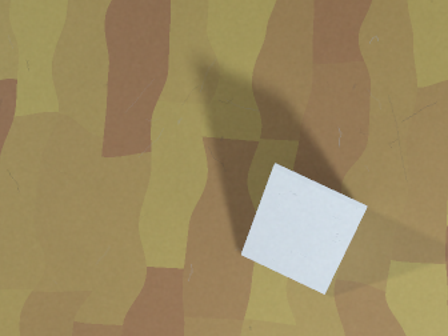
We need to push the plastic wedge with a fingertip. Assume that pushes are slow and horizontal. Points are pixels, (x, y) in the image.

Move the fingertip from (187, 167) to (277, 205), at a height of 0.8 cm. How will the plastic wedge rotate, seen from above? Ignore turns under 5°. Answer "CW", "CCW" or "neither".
neither
